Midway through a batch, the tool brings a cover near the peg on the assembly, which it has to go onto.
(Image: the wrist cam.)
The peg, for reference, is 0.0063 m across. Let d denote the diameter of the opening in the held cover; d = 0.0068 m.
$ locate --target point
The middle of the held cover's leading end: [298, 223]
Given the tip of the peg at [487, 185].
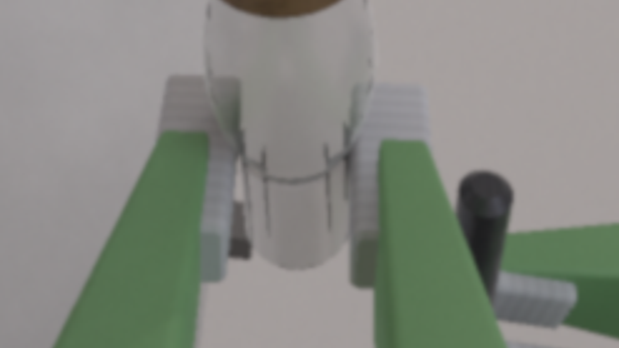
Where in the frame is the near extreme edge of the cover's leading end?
[290, 270]

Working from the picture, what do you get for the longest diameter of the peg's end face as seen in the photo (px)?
32 px

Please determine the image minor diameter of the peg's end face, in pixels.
26 px

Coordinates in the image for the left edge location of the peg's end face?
[471, 182]

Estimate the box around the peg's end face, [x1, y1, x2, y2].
[471, 171, 503, 198]

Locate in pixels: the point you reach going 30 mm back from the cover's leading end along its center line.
[288, 29]

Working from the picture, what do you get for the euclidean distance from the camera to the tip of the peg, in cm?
16.1 cm

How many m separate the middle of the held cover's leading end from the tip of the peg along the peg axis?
0.001 m

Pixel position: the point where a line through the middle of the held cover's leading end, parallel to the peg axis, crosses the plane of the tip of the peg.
[298, 230]

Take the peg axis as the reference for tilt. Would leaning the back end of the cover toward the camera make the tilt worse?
Yes

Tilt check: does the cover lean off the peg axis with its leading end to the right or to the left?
right

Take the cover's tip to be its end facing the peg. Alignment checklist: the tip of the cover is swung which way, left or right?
right

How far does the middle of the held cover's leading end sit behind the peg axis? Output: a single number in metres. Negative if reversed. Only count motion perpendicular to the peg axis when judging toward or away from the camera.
-0.009

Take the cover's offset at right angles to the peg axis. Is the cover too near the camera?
Yes
